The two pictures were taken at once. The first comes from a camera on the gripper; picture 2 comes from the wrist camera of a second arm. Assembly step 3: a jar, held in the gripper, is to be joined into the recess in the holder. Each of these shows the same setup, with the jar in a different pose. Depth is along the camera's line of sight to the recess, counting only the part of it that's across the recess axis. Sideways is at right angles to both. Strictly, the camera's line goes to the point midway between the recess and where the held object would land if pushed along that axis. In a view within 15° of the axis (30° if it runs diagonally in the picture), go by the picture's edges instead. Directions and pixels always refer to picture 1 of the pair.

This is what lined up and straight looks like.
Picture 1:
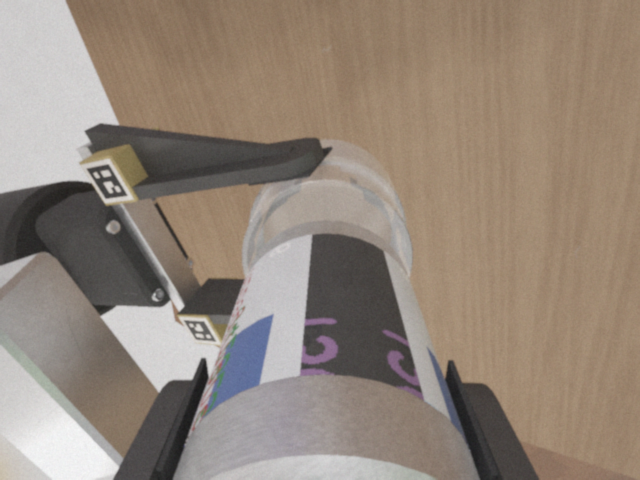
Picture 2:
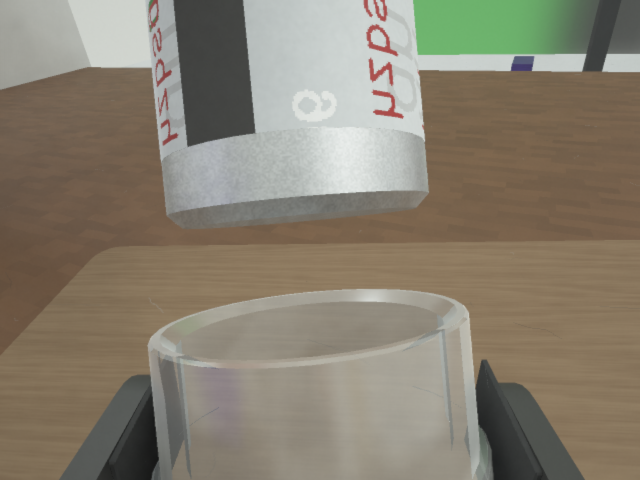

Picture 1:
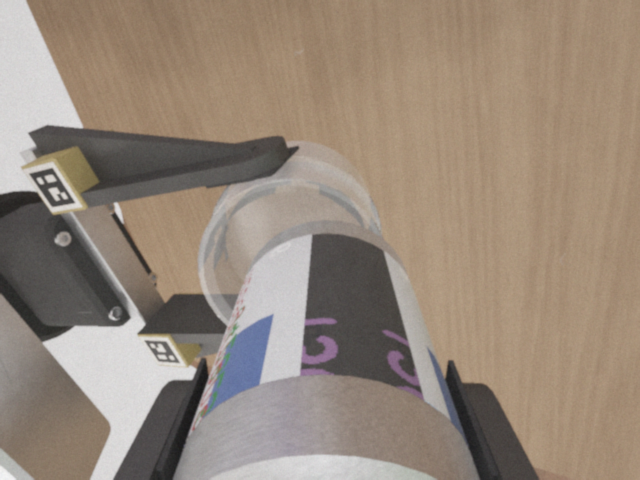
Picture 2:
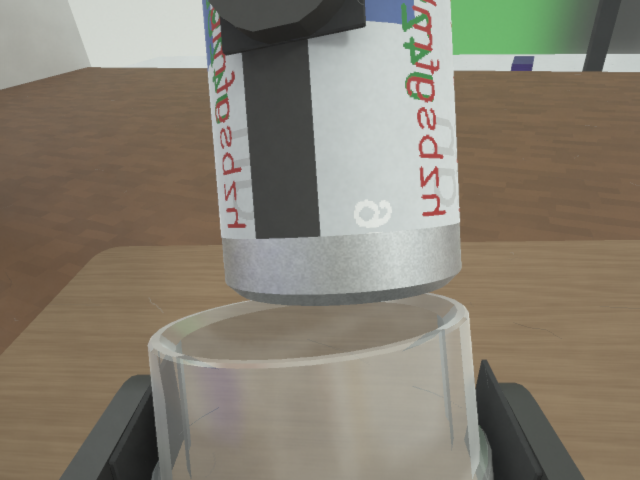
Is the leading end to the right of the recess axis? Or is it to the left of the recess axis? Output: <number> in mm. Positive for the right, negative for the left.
8.4
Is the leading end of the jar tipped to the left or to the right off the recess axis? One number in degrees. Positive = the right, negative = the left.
2
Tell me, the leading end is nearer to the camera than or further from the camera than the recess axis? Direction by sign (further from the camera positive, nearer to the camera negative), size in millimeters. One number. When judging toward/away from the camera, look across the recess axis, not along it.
3.4
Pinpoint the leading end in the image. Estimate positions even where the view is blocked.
(327, 291)
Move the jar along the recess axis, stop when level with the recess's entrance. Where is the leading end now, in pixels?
(326, 284)
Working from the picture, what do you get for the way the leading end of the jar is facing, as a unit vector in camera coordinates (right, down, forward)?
[0.02, -0.41, 0.91]

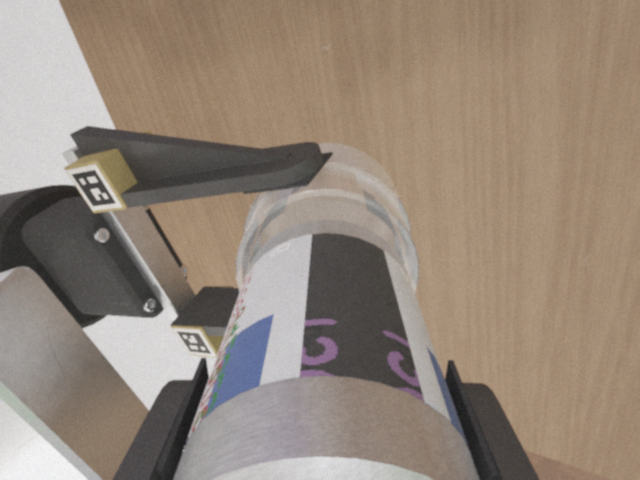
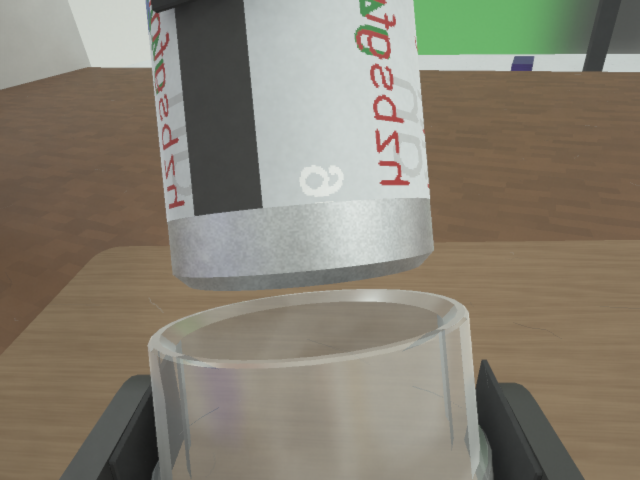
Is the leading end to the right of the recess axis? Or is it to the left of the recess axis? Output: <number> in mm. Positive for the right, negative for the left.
0.0
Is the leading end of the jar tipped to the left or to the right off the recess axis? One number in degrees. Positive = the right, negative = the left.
0
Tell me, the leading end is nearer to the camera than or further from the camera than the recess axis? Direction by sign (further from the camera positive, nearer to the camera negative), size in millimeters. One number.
0.0
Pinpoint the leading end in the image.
(327, 291)
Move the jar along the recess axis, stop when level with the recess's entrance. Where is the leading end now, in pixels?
(327, 277)
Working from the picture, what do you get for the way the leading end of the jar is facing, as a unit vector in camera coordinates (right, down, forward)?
[0.02, -0.42, 0.91]

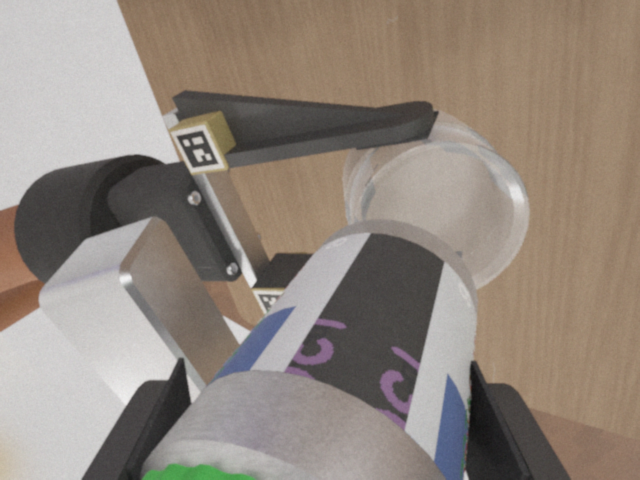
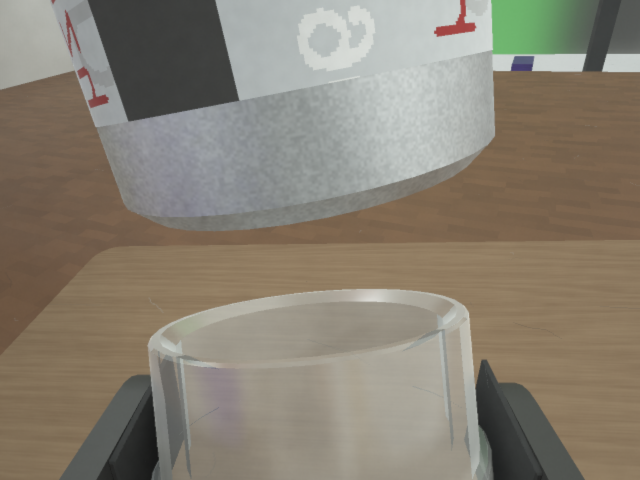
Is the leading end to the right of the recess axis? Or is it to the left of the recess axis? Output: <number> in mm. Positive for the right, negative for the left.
-18.0
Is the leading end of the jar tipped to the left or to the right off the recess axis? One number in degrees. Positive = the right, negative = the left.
19
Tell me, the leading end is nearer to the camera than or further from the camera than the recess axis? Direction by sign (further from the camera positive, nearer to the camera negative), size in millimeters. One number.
0.7
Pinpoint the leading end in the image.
(389, 292)
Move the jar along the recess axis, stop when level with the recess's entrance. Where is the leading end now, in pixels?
(380, 253)
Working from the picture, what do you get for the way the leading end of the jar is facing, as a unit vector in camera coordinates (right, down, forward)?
[0.36, -0.42, 0.83]

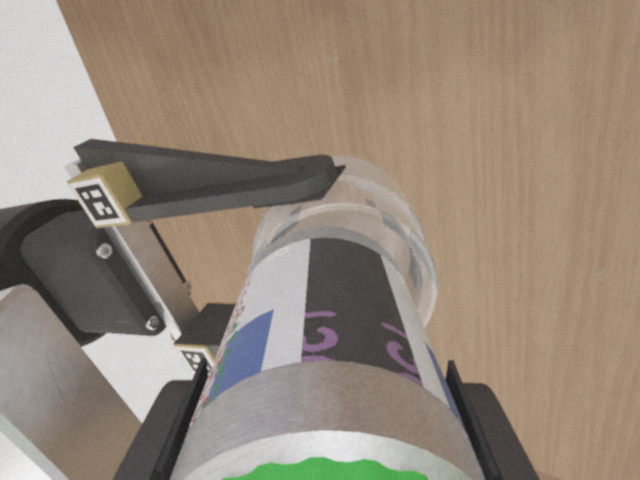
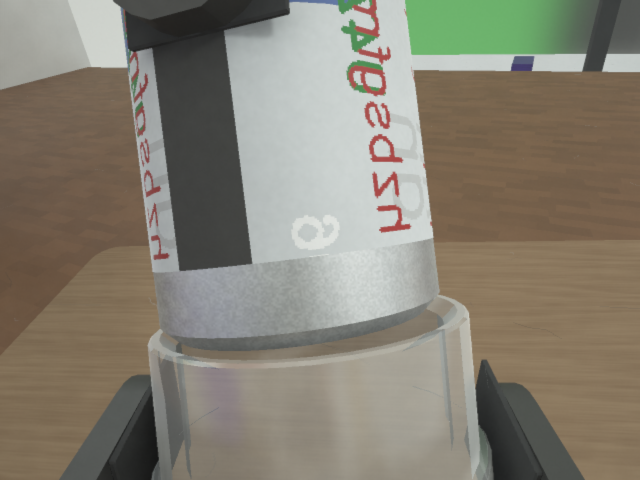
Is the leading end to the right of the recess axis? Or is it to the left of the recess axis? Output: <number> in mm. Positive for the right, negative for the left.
-4.3
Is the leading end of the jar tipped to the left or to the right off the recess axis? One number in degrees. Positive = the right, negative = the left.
0
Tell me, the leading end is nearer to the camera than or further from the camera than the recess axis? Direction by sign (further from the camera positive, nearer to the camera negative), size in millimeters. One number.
0.5
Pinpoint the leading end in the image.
(324, 298)
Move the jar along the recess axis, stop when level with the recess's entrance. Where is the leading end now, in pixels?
(324, 297)
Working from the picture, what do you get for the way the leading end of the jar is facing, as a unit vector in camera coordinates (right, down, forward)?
[0.00, -0.36, 0.93]

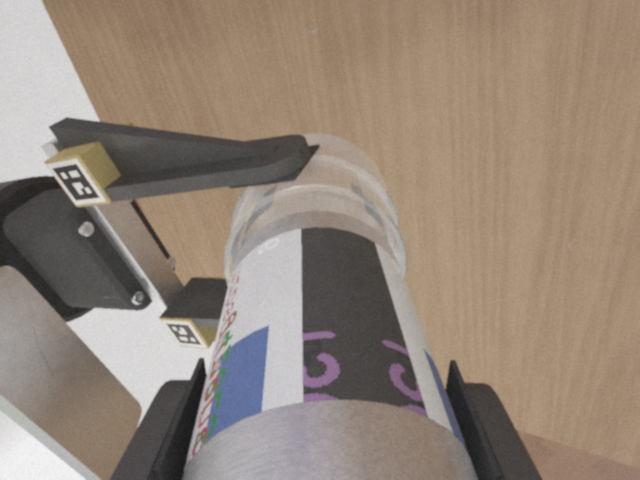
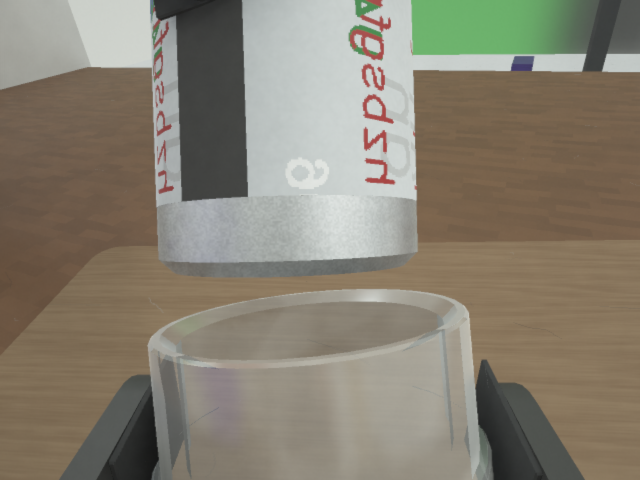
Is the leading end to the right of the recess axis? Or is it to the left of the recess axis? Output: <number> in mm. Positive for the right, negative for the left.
0.1
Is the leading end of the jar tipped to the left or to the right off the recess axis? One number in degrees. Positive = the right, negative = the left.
-2
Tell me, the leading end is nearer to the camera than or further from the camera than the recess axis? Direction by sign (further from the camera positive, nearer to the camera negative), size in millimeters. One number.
-2.4
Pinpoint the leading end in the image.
(315, 280)
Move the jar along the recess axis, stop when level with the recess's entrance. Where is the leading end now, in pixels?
(315, 263)
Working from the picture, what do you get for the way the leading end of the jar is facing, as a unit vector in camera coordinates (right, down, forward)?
[-0.05, -0.50, 0.86]
